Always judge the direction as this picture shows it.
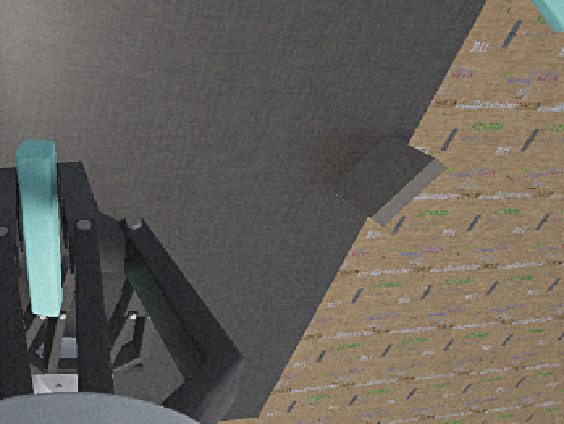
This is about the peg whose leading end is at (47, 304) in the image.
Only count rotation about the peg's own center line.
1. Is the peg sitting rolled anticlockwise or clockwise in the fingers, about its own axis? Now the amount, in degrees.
clockwise, 15°
